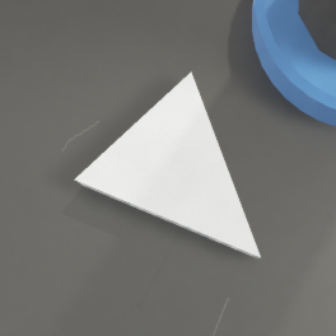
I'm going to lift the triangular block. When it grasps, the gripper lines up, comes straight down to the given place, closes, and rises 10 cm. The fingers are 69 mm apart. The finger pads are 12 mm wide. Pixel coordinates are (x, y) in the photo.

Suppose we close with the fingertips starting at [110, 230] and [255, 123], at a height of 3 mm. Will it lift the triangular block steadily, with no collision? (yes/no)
yes
